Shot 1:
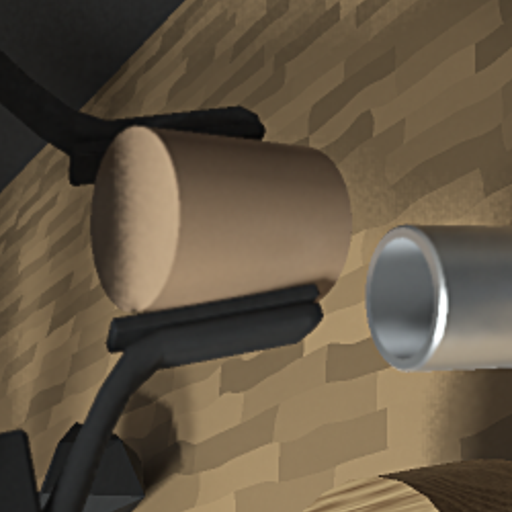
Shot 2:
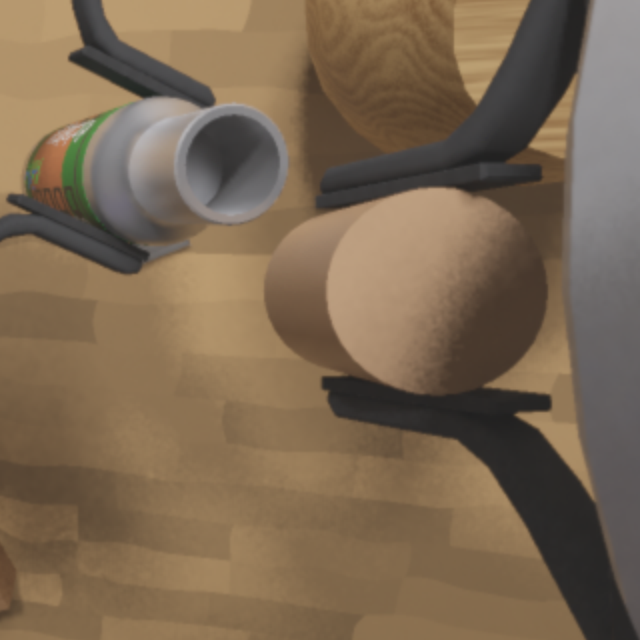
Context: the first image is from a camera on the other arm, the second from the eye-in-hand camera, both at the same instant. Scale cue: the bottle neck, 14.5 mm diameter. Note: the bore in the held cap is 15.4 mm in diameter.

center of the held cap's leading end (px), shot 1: (297, 228)
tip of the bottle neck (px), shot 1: (400, 298)
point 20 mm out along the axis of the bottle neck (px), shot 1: (207, 301)
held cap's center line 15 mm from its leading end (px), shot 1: (190, 222)
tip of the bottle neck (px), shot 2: (233, 164)
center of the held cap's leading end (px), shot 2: (346, 291)
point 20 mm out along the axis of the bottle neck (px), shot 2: (333, 154)
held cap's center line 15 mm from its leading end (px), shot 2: (400, 291)
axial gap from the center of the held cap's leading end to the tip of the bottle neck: 2.6 mm
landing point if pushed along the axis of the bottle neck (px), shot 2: (333, 288)
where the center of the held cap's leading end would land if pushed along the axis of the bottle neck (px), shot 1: (317, 228)
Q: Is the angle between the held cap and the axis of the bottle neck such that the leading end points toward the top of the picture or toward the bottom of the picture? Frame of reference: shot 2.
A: down
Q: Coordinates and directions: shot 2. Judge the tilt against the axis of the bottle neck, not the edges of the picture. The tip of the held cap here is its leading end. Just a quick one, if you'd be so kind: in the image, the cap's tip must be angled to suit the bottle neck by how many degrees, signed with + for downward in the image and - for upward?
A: -5.2°
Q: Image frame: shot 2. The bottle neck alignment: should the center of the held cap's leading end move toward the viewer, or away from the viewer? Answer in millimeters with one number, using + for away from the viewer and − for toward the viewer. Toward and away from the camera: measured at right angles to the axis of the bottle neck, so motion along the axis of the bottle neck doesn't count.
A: -14.4
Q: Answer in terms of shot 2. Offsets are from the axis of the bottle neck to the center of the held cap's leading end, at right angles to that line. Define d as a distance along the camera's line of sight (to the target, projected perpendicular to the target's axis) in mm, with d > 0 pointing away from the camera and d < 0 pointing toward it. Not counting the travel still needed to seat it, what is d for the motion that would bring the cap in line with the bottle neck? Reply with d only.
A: -14.4
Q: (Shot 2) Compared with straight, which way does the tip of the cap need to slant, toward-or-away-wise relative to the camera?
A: Toward the camera
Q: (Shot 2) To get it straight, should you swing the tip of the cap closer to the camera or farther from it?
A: closer
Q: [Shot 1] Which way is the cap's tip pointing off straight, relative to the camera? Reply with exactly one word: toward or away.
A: away
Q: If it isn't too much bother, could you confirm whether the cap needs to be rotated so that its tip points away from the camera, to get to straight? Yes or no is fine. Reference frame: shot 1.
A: No
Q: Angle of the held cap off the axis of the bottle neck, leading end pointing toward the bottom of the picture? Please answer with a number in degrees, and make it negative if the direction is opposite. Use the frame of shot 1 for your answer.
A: 0.9
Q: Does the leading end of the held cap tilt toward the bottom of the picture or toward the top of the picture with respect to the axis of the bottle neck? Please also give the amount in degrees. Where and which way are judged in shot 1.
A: 0.9° down
